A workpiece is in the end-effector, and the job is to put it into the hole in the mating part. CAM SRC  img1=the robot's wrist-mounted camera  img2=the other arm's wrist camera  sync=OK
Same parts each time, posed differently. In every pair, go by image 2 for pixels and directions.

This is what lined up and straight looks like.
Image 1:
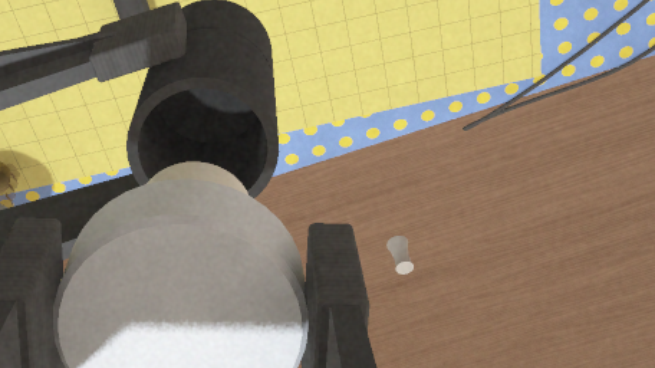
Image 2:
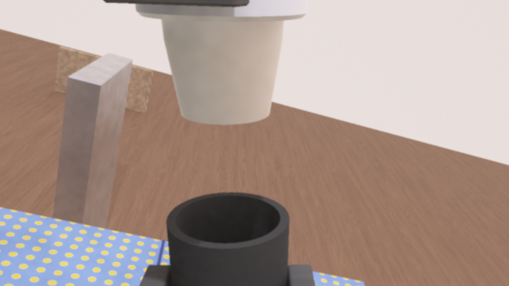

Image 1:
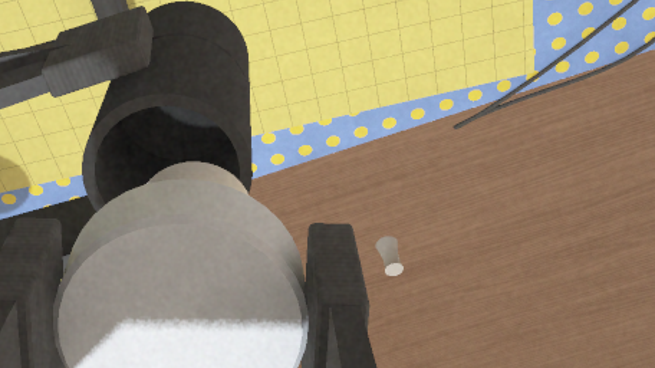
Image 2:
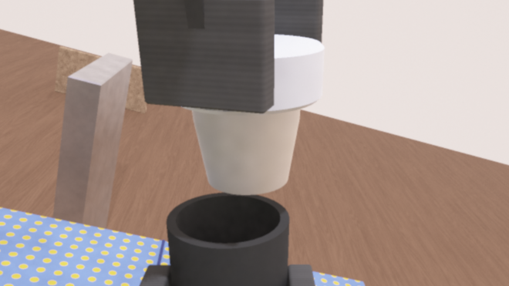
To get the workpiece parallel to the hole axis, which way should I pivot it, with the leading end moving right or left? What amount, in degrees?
1 degree left

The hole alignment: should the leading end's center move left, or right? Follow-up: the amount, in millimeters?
5.4 mm left

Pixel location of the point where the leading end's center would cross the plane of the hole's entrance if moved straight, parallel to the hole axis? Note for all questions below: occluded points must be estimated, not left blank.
(248, 210)

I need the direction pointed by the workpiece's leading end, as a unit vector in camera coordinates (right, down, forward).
[0.00, 0.91, 0.42]

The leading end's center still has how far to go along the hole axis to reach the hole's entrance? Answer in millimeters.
9.5 mm

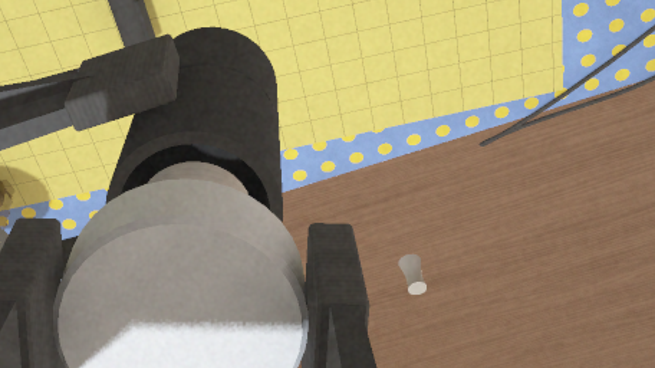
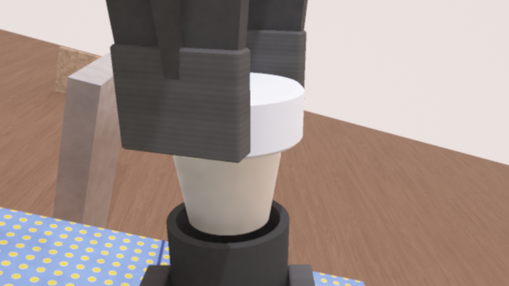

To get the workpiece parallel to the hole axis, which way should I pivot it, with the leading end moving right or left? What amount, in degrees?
0 degrees

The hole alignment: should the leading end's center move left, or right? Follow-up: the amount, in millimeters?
0.2 mm left

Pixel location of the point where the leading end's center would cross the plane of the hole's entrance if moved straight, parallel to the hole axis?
(229, 216)

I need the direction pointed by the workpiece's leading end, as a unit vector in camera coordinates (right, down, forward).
[-0.01, 0.92, 0.40]

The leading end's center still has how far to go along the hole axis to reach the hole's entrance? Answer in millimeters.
0.3 mm

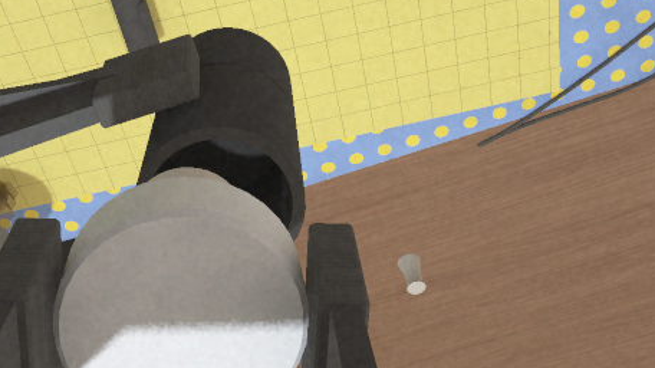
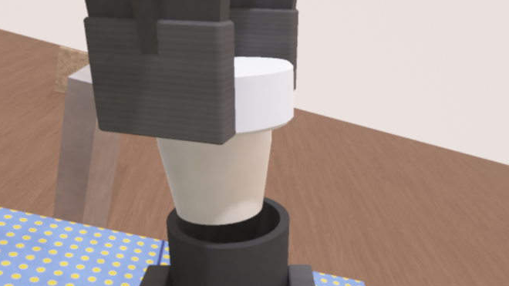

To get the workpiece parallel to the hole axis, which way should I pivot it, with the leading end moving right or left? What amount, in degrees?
2 degrees left

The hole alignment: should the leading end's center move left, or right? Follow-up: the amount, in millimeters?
2.2 mm right

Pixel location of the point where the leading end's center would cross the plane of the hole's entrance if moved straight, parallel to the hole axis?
(220, 226)

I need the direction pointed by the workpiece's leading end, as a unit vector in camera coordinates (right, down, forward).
[0.02, 0.94, 0.35]

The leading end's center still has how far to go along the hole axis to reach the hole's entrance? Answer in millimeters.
5.7 mm

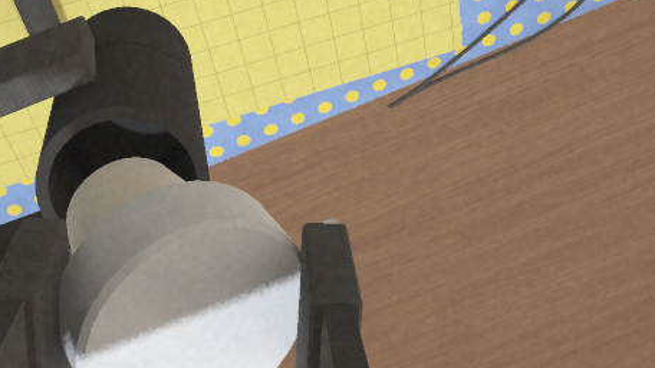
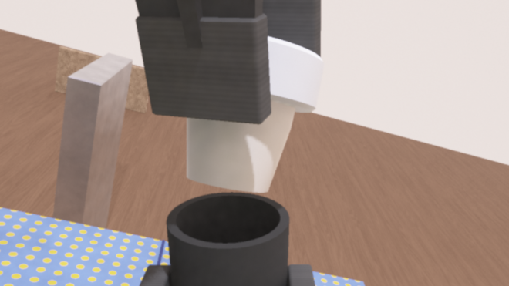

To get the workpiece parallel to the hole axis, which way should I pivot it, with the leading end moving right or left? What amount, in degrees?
12 degrees right

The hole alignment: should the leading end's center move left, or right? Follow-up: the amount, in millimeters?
0.0 mm

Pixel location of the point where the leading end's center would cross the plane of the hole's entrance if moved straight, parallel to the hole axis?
(228, 216)

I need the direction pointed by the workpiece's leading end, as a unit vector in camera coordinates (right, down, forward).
[-0.19, 0.98, 0.11]

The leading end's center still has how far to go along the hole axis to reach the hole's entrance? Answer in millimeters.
9.5 mm

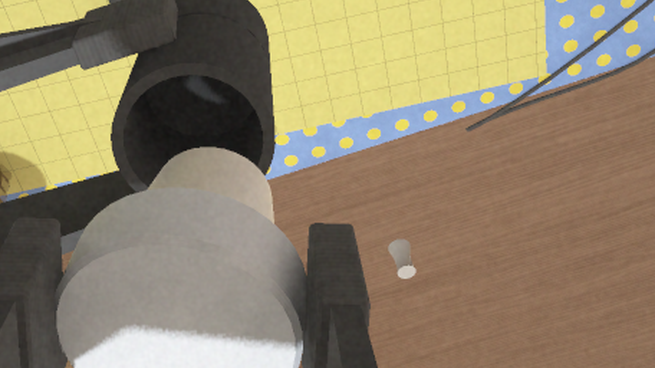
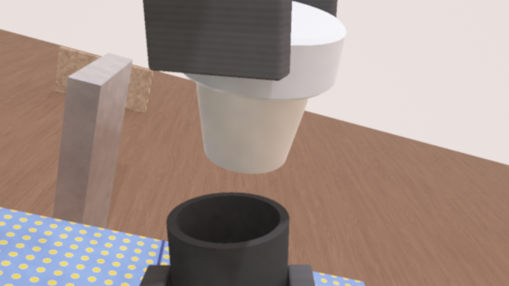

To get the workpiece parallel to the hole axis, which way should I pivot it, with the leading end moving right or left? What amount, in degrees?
6 degrees right

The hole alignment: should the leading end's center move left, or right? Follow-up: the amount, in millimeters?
4.8 mm left

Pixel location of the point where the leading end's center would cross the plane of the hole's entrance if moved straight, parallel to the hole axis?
(246, 211)

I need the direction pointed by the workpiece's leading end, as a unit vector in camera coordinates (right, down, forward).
[-0.14, 0.82, 0.55]

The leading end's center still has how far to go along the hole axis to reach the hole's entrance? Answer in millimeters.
17.3 mm
